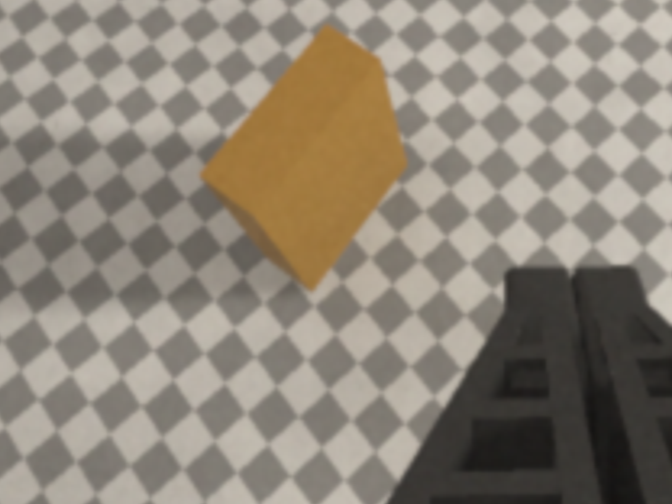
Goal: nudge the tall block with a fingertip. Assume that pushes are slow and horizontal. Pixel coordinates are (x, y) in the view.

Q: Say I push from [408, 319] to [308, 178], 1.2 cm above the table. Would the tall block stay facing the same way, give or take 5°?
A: No
